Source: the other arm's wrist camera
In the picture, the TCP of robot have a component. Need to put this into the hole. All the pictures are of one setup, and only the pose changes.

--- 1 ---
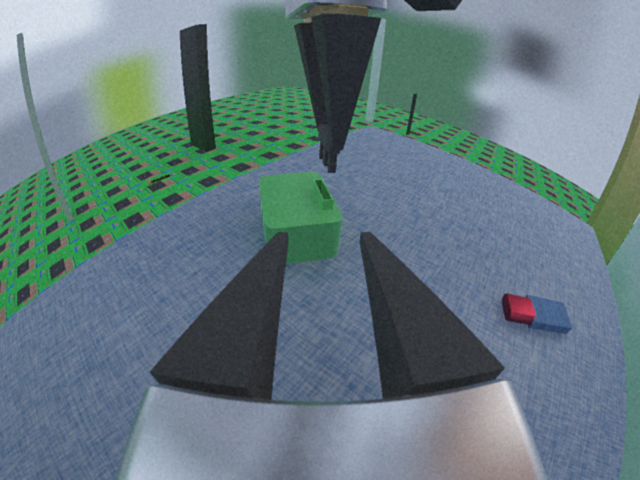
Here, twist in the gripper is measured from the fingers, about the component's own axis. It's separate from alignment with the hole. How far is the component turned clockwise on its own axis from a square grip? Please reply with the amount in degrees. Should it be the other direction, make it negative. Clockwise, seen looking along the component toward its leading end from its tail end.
0

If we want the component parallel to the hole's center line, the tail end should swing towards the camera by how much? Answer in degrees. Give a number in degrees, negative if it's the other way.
0

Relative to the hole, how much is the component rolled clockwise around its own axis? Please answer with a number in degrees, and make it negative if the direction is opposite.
-1

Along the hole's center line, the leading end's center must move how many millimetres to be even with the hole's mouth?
22.4 mm

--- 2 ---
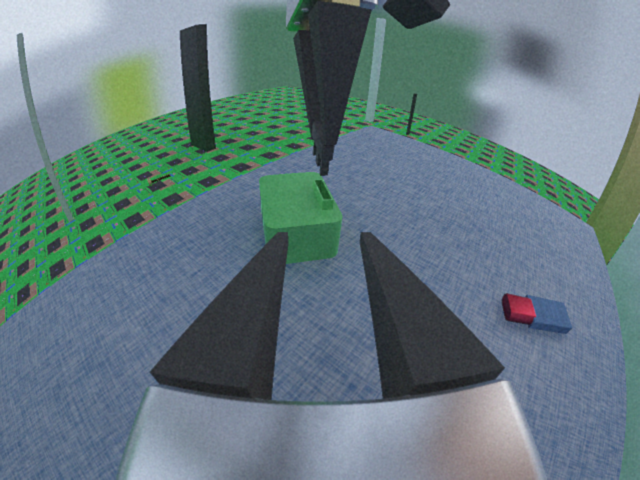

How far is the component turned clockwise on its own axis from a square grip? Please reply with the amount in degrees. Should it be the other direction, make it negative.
1

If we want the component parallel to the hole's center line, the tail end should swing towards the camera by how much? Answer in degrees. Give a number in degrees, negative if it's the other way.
-14

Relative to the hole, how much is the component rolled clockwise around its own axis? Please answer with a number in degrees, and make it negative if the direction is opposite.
0

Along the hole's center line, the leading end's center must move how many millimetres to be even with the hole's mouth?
24.1 mm

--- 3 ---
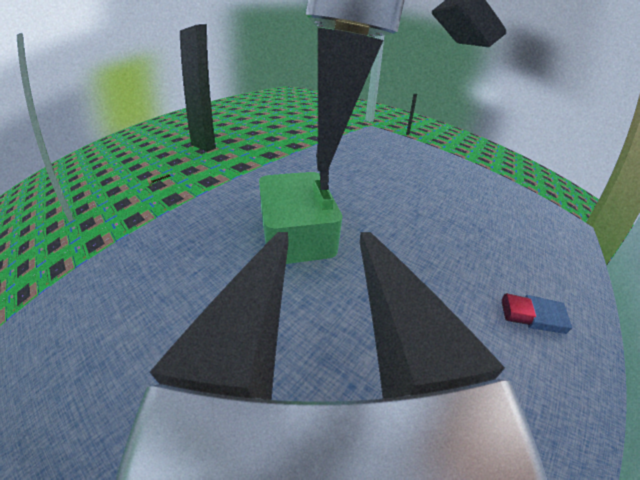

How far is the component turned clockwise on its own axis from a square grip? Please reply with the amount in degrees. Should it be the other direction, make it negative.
-1

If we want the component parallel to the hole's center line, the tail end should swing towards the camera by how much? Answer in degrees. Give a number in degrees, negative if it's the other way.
1

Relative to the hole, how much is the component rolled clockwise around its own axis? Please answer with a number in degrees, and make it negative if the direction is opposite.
16

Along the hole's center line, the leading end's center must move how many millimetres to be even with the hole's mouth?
11.0 mm

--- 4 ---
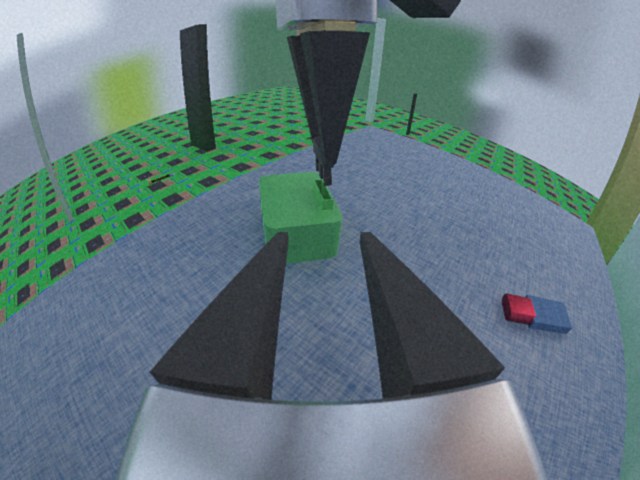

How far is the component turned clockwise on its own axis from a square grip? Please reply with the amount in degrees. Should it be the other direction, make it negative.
0

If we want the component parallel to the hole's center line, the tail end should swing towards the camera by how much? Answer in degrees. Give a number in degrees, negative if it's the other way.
-2

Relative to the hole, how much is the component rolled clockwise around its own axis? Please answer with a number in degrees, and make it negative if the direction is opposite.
0

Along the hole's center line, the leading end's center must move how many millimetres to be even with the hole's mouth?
11.0 mm

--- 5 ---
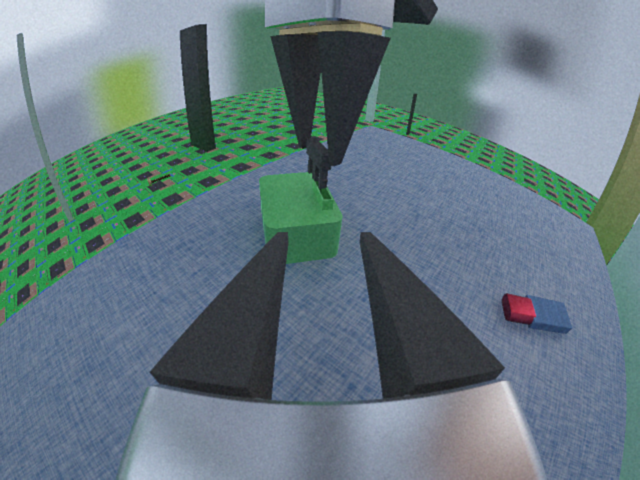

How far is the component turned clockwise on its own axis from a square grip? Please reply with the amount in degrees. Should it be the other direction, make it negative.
15

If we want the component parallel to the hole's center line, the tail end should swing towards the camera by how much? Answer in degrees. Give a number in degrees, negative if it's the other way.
-1

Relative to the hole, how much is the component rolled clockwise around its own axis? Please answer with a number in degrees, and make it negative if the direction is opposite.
-7

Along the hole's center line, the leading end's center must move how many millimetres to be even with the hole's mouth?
10.6 mm

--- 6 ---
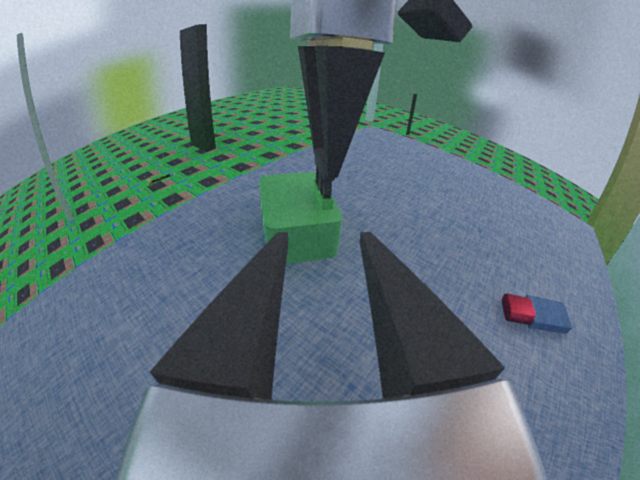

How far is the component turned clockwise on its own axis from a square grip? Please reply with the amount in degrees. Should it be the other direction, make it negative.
0

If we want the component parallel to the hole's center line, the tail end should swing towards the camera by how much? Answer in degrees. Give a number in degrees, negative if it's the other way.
0

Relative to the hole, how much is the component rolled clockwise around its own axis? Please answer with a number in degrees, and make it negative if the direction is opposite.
0

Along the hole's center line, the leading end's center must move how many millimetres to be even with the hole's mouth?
0.1 mm
